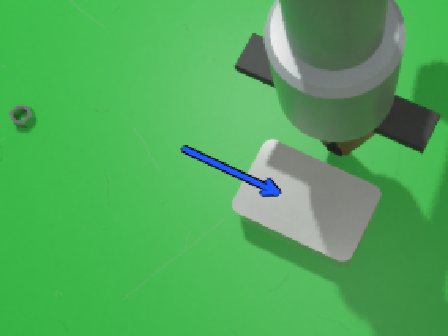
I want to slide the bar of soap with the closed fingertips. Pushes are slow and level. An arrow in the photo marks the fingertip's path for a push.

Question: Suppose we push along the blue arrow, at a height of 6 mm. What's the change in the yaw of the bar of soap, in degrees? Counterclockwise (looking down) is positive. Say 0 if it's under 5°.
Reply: 0
